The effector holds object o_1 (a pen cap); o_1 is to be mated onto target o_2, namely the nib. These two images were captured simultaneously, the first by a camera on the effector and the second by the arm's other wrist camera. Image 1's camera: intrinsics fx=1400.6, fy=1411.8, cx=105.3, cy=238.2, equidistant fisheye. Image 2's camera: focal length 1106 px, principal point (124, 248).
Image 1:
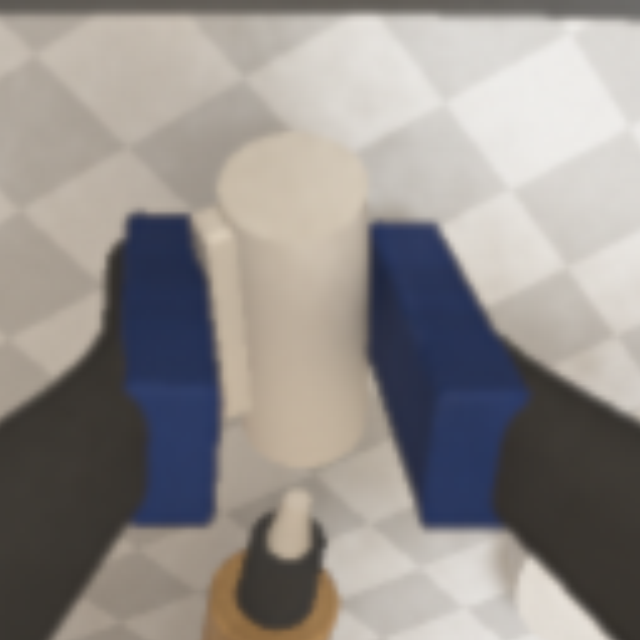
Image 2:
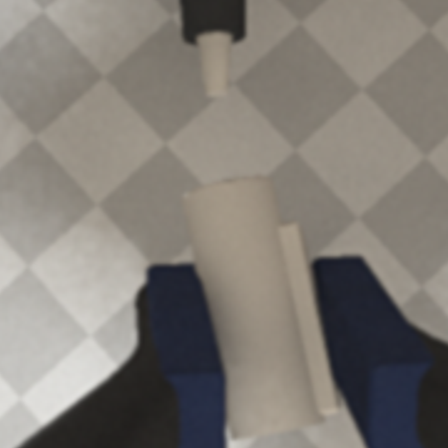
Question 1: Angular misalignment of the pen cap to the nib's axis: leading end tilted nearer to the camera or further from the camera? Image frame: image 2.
further

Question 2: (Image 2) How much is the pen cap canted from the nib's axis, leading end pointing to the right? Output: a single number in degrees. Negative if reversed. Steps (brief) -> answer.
Leading end at (226, 188)
30 mm back along its center line: (273, 409)
If it were straight, that would be at (235, 413)
The difference has a component of 38.6 px to the right
At about 7.66 px/mm, that's 38.6 / 7.66 = 5.0 mm
Its rear end leans asin(5.0 / 30) = 10° that way, so its leading end points to the left
So: -10

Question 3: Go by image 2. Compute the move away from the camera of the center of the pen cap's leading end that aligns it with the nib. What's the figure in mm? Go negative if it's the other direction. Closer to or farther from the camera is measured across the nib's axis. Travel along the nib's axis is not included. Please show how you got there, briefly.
Image 2: leading end at (226, 188), nib at (216, 94)
Image 1: leading end at (304, 416), nib at (297, 500)
Let g be the gap along the axis, d the offset away from image 2's camera, and s the offset to the right in image 2
s ≈ 0.9 mm
In image 2 it looks 12.6 mm out along the axis: 0.98 g + 0.22 d = 12.6
In image 1 it looks 8.2 mm out along the axis: 0.6 g + 0.76 d - 0.26 s = 8.2
Solving: g = 12.6 mm, d = 1.2 mm
So: -1.2
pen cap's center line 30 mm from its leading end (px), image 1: (294, 208)
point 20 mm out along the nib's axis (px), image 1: (325, 377)
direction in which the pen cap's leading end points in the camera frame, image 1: [0.13, 0.67, 0.73]
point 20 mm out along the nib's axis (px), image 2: (221, 242)
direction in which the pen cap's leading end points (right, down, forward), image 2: [-0.19, -0.97, 0.15]
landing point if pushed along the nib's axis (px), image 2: (223, 95)
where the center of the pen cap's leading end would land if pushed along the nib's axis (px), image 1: (288, 491)

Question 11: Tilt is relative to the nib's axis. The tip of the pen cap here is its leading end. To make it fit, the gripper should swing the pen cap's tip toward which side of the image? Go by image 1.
Left

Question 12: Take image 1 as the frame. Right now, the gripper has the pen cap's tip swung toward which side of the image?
Right

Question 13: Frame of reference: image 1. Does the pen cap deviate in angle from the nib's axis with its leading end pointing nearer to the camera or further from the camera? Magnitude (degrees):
further, 6°
